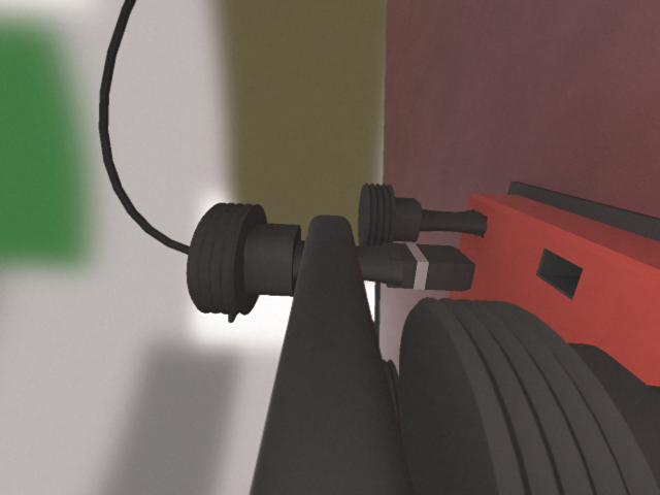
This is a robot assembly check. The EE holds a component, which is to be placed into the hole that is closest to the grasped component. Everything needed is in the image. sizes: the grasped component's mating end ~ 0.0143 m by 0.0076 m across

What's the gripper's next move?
It's lined up and straight, so slide it straight in.
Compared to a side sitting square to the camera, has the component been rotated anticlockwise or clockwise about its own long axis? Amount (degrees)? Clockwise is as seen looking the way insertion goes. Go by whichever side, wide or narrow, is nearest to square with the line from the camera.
Clockwise, 22°
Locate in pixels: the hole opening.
(557, 272)
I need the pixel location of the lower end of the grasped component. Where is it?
(464, 267)
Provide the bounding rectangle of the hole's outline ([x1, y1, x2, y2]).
[537, 250, 580, 297]
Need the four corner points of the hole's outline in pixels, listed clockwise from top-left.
(544, 250), (580, 269), (571, 297), (537, 274)
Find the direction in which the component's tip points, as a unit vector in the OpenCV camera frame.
[1.00, 0.05, 0.00]
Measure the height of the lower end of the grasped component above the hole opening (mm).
25.8 mm
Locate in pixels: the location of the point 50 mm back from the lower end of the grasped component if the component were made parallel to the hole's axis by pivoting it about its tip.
(283, 258)
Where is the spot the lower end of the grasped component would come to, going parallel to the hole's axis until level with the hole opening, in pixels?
(557, 272)
